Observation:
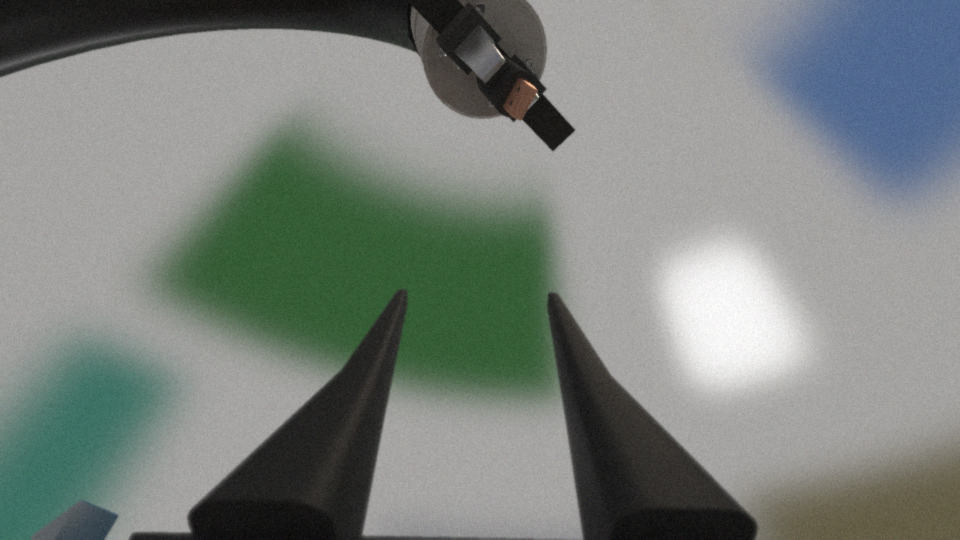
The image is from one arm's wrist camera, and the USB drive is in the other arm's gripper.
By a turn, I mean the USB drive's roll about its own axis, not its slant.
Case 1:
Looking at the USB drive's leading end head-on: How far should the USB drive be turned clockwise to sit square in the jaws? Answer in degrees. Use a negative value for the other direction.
16
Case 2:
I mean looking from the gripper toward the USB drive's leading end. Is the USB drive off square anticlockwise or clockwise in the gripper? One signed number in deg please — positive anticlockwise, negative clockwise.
-16
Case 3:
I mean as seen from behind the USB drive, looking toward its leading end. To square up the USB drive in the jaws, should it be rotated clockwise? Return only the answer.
no
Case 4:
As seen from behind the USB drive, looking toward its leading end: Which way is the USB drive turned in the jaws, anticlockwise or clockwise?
clockwise
